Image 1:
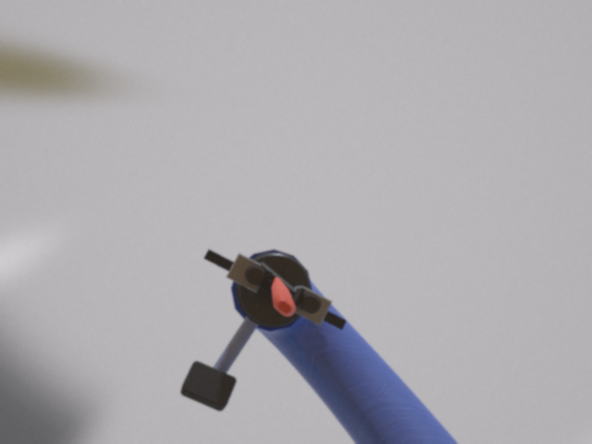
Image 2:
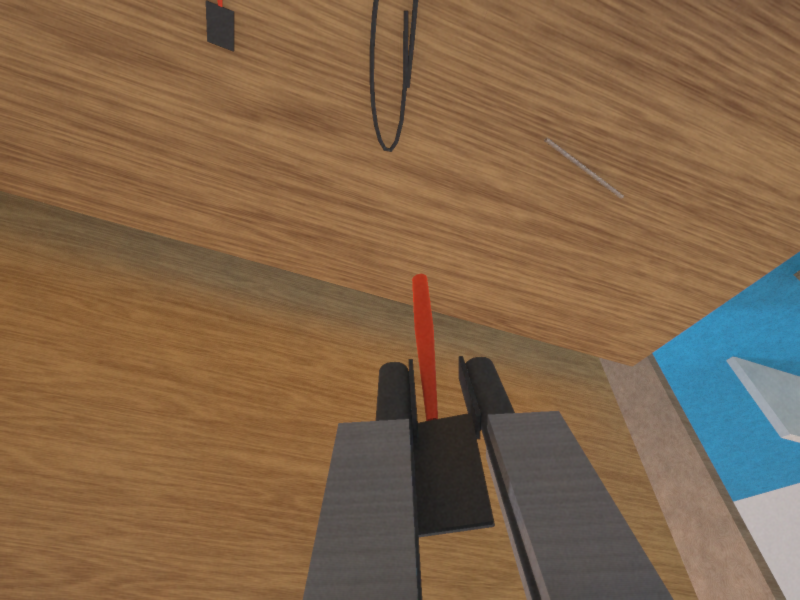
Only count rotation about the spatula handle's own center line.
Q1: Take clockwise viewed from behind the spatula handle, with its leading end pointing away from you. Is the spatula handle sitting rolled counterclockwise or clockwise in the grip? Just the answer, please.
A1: Counterclockwise

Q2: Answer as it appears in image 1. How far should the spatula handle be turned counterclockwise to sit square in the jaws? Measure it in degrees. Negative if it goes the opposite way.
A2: 12.2

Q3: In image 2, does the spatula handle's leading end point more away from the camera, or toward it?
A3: Away

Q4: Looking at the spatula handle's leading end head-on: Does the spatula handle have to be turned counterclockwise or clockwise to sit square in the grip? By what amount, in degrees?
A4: Counterclockwise, 12.2°
